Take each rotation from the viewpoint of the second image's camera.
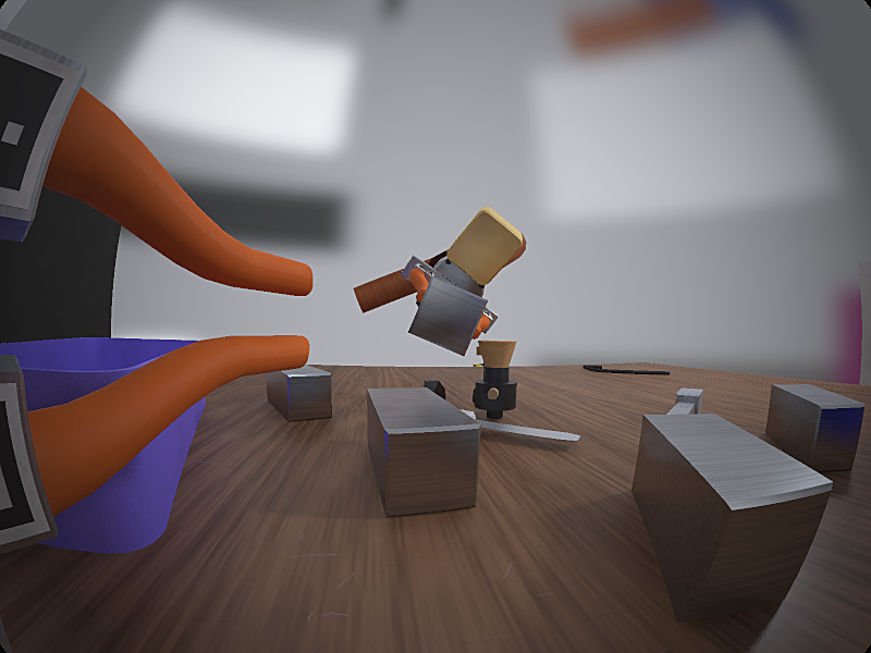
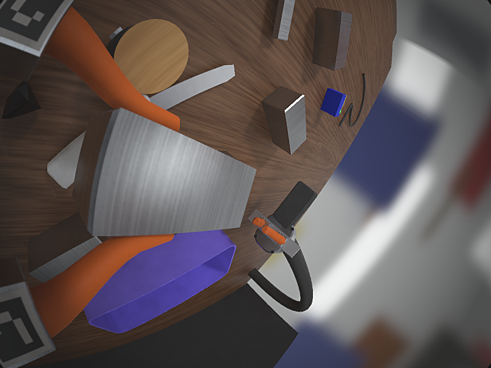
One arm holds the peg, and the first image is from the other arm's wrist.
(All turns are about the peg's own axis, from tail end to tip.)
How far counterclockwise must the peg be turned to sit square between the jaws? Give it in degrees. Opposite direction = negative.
12
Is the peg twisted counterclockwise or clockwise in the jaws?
Clockwise
